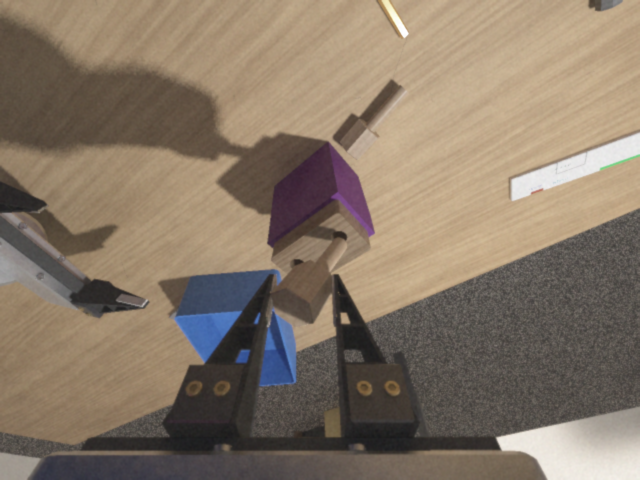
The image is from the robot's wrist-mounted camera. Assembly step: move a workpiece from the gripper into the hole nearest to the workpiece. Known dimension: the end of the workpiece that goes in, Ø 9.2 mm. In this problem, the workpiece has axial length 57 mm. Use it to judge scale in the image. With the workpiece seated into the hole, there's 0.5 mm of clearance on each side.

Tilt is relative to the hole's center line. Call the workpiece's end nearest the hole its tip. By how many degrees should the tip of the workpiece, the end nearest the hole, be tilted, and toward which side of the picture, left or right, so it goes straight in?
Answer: 24° to the left
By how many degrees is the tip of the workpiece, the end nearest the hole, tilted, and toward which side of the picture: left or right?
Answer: 24° to the right
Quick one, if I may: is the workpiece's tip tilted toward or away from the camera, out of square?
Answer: Away
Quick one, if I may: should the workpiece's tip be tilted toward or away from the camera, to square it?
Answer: Toward
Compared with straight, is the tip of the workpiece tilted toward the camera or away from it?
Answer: The tip is tilted 7° away from the camera.
